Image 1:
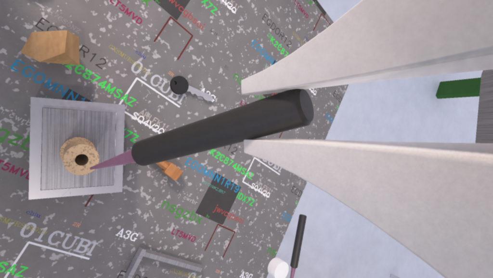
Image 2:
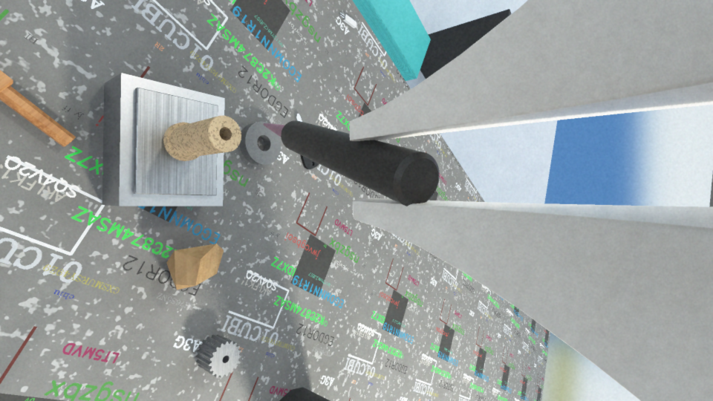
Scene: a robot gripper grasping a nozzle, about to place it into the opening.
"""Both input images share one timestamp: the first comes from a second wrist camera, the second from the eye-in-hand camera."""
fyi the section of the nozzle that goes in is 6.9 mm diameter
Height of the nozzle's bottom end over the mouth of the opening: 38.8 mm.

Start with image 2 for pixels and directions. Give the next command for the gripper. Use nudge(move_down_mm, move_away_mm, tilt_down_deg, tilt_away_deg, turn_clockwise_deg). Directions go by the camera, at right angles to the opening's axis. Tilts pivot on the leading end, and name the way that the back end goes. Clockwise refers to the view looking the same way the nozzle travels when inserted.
nudge(0.7, 2.2, -8, 25, 0)
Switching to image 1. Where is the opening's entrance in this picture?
(81, 159)
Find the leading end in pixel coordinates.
(91, 168)
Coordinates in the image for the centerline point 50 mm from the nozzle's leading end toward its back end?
(148, 151)
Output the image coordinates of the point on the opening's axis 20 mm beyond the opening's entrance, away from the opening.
(83, 163)
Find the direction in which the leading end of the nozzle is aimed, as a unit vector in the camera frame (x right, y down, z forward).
[-0.81, 0.20, 0.56]
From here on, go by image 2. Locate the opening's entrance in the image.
(225, 133)
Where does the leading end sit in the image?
(264, 124)
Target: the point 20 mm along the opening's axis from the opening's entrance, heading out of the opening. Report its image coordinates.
(246, 129)
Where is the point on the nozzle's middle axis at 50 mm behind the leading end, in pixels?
(298, 137)
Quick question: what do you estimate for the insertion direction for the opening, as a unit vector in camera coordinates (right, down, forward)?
[-0.76, -0.01, 0.64]
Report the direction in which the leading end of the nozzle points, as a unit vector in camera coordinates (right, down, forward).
[-0.46, -0.27, 0.85]
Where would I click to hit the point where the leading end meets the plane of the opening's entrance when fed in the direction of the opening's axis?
(221, 133)
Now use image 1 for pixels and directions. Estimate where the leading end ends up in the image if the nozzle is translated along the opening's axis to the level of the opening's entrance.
(86, 159)
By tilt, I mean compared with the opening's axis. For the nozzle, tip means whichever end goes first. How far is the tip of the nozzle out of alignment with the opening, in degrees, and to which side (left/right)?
21 degrees, left
